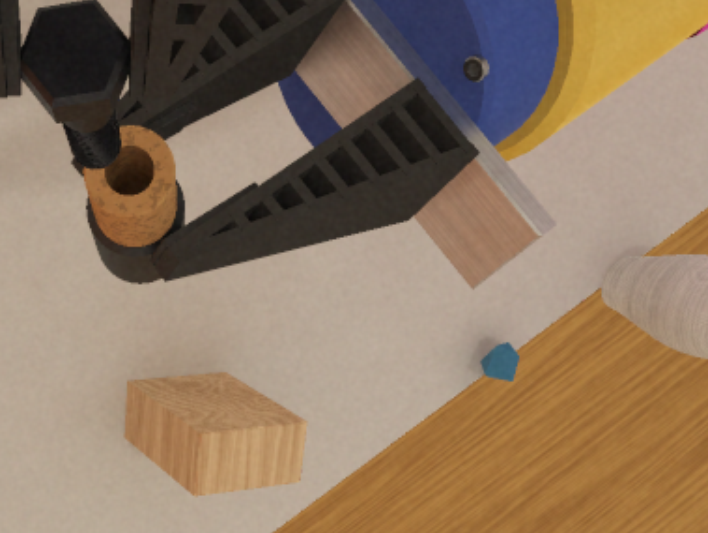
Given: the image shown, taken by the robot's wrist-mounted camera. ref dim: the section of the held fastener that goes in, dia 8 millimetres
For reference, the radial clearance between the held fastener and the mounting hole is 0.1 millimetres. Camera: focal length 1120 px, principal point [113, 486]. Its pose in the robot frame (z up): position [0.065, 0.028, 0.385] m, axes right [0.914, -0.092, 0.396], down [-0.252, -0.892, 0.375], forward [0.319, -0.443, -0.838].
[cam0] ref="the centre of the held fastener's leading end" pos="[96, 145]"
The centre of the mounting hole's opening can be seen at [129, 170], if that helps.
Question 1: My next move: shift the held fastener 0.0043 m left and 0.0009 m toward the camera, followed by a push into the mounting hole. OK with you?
No. That move goes the wrong way. Shift the held fastener 0.0043 m right and 0.0009 m toward the camera. Then slide it straight in.
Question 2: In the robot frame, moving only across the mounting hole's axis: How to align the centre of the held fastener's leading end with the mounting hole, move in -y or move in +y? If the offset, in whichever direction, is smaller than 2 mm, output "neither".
neither
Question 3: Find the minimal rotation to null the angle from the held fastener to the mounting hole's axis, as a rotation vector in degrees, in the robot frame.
[0, 0, 0]
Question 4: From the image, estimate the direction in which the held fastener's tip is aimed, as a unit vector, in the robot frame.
[0.37, -0.47, -0.80]
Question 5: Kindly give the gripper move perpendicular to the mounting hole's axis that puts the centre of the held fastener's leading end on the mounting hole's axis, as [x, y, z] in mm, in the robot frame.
[3.9, -0.3, 2.0]
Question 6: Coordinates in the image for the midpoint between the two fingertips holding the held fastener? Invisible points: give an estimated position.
[75, 74]
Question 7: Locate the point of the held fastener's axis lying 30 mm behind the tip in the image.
[77, 67]
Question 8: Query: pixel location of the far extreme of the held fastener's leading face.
[91, 120]
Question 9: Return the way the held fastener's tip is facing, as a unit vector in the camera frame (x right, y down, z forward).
[0.06, 0.02, 1.00]
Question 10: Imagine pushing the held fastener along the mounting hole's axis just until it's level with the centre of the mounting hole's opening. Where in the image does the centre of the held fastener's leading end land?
[102, 171]
